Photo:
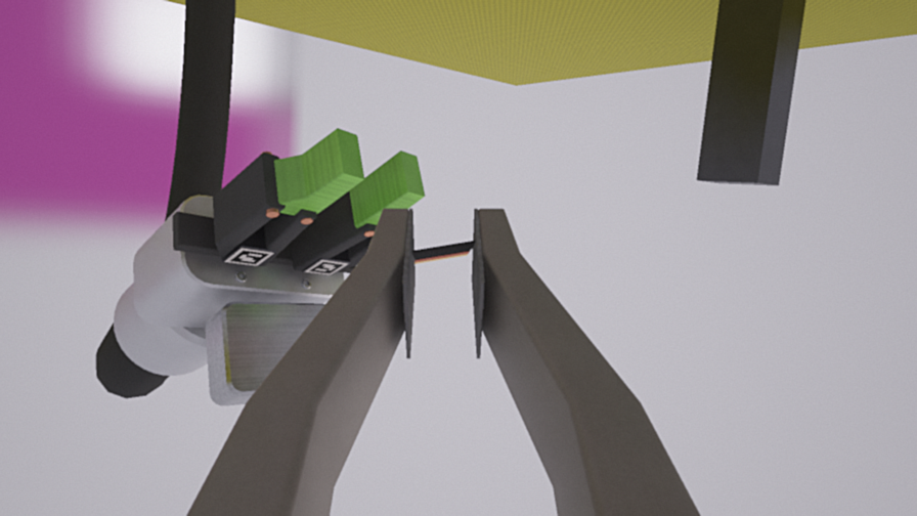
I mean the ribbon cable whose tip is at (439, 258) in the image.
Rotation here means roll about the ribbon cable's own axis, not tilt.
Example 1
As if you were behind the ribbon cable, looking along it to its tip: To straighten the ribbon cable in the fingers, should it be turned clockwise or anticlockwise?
clockwise

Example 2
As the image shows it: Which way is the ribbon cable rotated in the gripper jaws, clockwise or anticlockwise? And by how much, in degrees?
anticlockwise, 10°
